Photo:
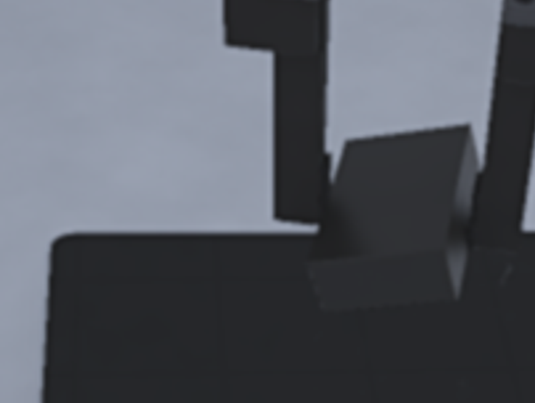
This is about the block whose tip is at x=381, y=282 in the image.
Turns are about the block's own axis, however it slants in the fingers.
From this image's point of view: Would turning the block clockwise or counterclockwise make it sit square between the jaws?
clockwise
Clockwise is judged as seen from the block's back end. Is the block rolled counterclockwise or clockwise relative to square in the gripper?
clockwise
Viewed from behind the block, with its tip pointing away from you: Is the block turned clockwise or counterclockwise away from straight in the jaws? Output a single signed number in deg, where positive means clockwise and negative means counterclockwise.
17
